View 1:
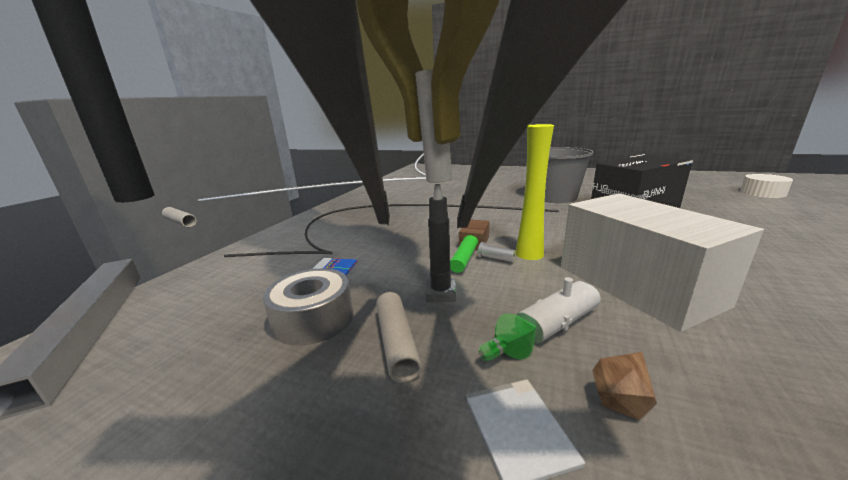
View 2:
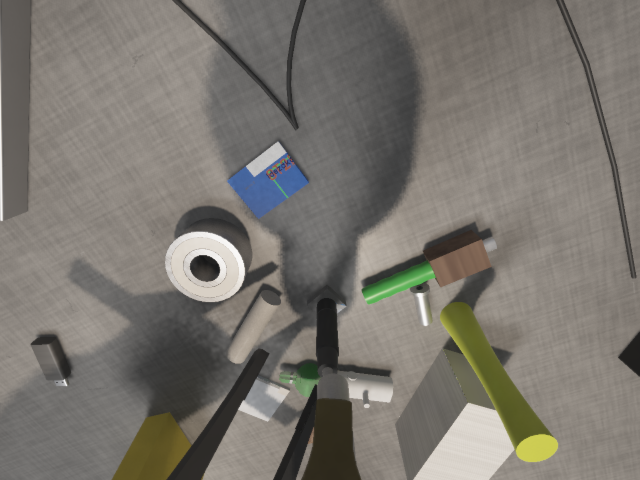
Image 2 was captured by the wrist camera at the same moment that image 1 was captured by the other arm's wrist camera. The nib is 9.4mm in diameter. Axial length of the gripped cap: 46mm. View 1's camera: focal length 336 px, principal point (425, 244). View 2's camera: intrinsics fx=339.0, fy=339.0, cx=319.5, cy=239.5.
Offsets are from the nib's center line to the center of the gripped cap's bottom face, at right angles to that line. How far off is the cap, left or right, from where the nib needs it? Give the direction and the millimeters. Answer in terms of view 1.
1 mm right
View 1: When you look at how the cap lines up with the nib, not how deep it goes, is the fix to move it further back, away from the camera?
No
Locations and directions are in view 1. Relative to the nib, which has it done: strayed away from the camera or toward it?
away
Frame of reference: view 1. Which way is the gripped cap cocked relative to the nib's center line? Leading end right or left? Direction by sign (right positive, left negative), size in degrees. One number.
3
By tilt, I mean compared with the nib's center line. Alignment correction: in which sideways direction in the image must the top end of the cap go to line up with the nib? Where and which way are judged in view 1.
Right
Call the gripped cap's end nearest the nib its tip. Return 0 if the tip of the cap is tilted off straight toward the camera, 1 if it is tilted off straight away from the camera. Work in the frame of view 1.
0
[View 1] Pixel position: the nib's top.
(437, 184)
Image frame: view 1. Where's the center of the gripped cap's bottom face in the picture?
(439, 180)
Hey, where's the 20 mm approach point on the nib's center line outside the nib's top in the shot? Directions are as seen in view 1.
(435, 140)
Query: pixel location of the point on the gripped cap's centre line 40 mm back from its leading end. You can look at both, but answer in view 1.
(431, 88)
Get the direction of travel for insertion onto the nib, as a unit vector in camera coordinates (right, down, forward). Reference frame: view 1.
[0.05, 0.92, 0.40]
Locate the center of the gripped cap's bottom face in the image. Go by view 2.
(333, 385)
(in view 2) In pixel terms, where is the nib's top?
(327, 383)
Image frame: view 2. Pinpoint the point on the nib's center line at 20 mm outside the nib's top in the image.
(328, 428)
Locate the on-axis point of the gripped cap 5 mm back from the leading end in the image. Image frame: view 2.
(333, 395)
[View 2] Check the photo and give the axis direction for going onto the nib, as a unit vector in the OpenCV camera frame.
[0.01, -0.39, 0.92]
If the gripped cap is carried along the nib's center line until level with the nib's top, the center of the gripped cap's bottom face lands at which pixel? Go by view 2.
(332, 382)
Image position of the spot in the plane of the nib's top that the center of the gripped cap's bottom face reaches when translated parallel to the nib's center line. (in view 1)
(439, 183)
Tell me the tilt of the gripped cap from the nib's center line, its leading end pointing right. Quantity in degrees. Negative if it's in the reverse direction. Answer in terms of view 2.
0
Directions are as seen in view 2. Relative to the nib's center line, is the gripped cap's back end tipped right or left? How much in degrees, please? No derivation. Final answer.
0°
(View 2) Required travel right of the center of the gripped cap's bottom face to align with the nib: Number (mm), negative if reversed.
-2
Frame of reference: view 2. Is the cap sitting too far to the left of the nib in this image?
No
